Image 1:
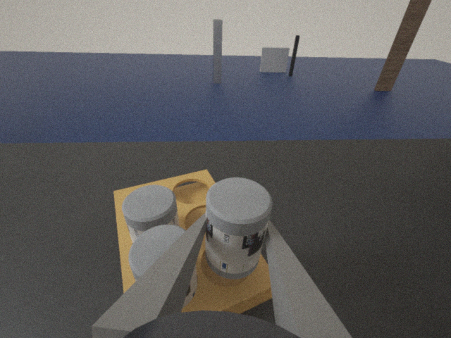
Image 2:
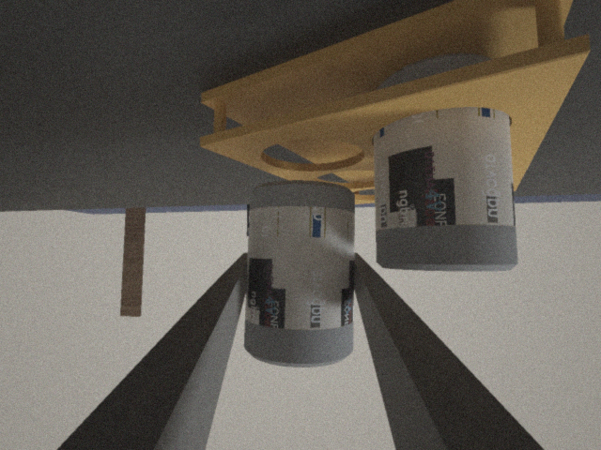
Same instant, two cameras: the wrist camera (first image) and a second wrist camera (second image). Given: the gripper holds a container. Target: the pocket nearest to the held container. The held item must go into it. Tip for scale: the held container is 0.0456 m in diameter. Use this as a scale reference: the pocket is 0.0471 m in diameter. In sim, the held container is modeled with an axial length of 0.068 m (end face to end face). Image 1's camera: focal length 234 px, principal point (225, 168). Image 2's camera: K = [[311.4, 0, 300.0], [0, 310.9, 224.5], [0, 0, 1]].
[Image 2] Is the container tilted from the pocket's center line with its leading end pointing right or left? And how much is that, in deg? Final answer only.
right, 2°
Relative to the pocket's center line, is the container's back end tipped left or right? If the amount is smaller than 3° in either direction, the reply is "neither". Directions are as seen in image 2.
neither
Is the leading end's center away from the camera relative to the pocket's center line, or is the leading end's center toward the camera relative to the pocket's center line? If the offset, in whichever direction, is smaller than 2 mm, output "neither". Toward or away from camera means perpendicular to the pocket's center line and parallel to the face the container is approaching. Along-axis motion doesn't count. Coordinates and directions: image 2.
toward
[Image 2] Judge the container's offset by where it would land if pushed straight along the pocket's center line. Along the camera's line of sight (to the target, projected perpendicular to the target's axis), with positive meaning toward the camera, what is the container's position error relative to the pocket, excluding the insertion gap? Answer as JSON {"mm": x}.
{"mm": 3.8}
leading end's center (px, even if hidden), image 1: (232, 254)
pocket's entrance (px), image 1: (226, 261)
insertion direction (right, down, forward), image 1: [-0.03, 0.81, 0.59]
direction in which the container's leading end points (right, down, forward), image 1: [-0.06, 0.81, 0.59]
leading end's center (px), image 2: (302, 191)
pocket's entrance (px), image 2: (312, 157)
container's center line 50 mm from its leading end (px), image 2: (299, 306)
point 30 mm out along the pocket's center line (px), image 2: (312, 223)
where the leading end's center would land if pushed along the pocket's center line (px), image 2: (302, 155)
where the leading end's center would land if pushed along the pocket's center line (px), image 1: (231, 265)
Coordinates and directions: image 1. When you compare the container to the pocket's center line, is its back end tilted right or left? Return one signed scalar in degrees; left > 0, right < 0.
-2
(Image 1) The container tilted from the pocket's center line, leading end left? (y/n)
yes
